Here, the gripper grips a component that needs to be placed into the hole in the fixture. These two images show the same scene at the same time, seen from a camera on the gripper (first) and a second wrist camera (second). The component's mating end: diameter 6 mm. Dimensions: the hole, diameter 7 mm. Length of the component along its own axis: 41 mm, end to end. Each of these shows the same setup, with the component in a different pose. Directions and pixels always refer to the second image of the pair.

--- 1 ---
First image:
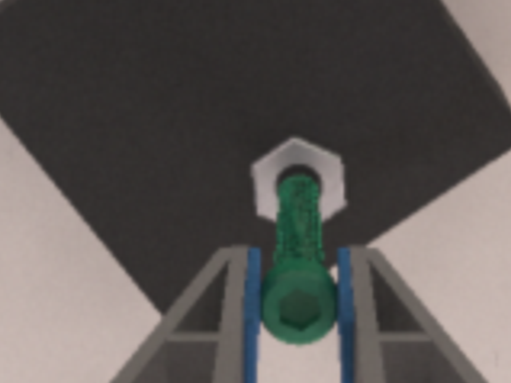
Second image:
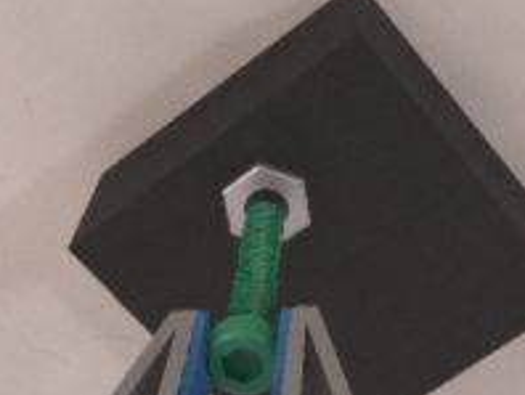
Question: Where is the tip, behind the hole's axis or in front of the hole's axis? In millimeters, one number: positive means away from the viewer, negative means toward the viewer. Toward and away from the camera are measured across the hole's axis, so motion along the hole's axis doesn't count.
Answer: 0
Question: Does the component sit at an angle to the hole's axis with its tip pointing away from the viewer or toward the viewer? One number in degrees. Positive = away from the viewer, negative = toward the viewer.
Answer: 0
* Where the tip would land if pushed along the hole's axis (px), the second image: (266, 209)

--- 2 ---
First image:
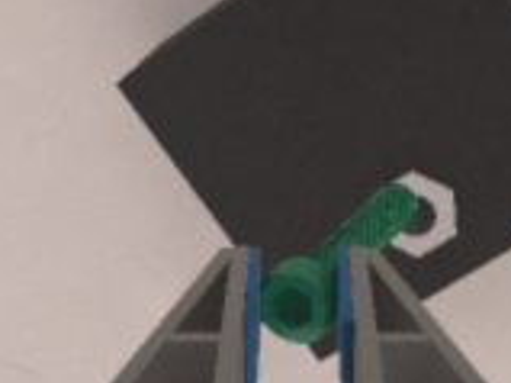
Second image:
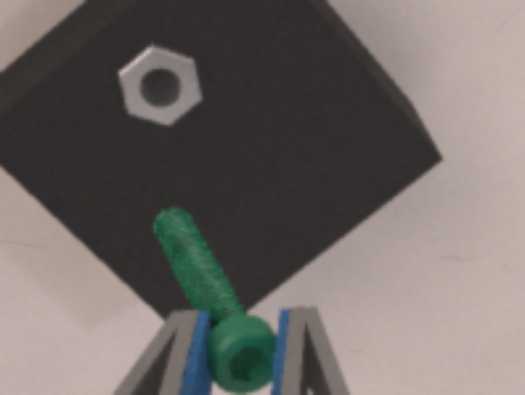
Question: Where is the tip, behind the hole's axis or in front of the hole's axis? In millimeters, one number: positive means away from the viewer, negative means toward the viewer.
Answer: 12
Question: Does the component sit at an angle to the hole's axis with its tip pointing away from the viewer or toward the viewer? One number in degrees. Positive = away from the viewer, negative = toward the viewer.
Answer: 0
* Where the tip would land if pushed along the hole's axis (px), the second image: (168, 152)
